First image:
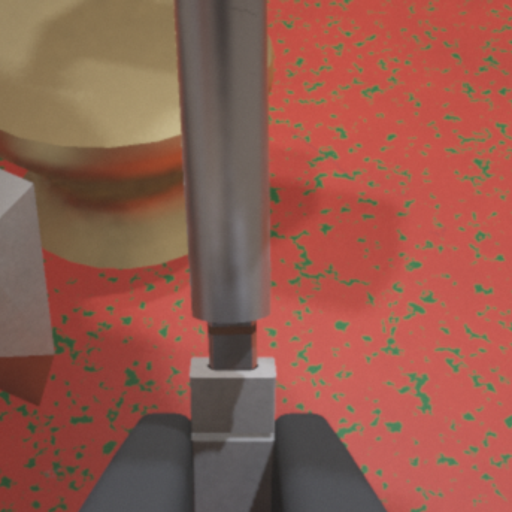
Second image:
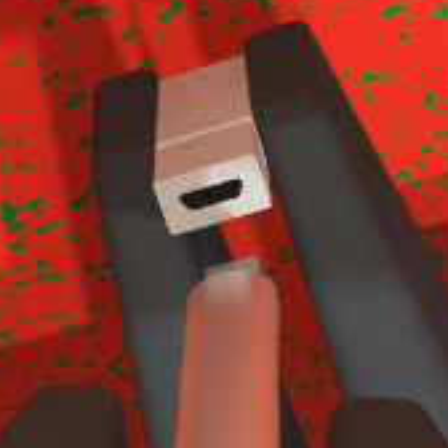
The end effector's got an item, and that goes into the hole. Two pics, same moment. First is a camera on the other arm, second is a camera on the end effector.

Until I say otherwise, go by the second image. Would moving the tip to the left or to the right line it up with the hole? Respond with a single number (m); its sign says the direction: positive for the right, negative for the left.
-0.0017
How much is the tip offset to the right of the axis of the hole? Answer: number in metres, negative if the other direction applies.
0.0017
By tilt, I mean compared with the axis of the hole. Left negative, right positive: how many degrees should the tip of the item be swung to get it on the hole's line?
-2°
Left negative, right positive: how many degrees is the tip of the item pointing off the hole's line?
2°
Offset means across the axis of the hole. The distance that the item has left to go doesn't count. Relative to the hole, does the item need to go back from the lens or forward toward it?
Forward toward the lens, 5.8 mm.
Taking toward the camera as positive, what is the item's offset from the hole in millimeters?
-5.8 mm
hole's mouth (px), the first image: (232, 367)
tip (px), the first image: (233, 367)
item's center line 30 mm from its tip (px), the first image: (221, 49)
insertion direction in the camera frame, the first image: [0.00, 0.87, 0.49]
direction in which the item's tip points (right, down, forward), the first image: [0.03, 0.88, 0.47]
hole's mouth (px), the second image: (212, 195)
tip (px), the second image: (233, 266)
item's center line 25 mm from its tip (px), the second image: (227, 427)
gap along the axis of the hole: 0.0026 m
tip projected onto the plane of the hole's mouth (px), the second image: (232, 252)
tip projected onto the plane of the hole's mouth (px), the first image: (233, 390)
